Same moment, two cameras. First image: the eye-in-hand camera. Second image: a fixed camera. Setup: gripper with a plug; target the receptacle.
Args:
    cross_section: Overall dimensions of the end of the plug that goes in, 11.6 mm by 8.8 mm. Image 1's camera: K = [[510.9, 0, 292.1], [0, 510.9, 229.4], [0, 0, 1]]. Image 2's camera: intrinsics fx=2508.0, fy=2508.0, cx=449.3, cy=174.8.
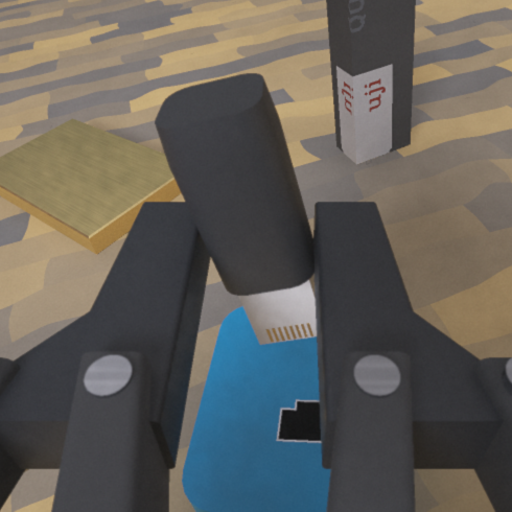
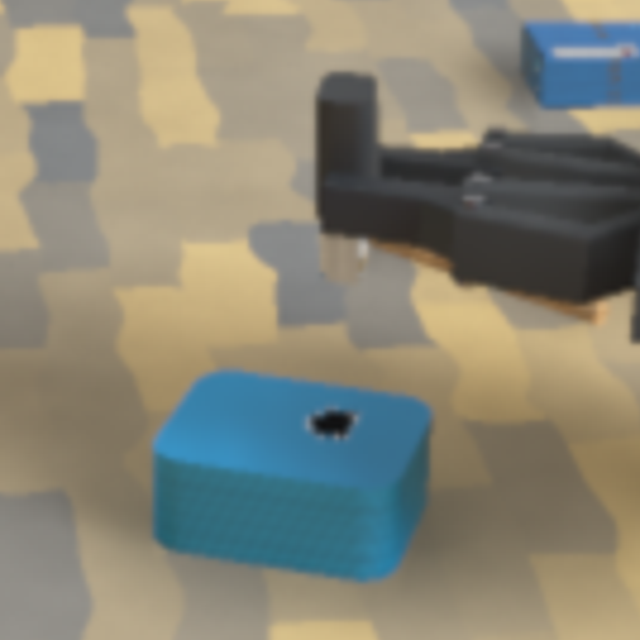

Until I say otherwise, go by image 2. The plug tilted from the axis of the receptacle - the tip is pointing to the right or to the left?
Right

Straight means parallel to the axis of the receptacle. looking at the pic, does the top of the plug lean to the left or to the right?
left

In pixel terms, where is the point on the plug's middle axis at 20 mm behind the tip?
(347, 188)

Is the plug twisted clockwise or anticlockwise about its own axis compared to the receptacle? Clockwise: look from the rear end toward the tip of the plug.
Anticlockwise

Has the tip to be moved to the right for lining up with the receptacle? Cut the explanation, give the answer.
No

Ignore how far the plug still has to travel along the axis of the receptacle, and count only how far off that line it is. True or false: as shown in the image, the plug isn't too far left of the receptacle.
True

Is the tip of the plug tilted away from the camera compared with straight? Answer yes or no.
yes

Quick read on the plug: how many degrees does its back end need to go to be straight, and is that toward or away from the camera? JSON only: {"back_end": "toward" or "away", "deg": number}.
{"back_end": "away", "deg": 7}

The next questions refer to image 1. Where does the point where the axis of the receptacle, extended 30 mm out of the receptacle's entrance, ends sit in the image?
(291, 343)

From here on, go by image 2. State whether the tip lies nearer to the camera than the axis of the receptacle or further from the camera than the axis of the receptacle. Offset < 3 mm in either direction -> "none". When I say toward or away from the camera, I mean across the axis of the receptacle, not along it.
none

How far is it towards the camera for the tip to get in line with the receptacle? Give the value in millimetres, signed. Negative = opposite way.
1.0

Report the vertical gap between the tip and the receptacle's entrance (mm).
36.8

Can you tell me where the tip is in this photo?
(347, 270)

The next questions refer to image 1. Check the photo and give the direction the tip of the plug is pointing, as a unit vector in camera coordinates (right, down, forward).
[0.23, 0.75, 0.62]

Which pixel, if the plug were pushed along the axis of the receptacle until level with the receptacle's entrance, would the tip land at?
(312, 430)

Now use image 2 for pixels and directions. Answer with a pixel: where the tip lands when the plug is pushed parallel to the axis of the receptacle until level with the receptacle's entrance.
(342, 421)

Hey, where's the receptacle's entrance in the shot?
(335, 423)

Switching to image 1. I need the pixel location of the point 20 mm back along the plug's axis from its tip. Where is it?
(262, 242)

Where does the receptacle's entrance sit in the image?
(306, 425)

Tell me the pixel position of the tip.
(293, 325)

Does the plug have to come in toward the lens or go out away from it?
out
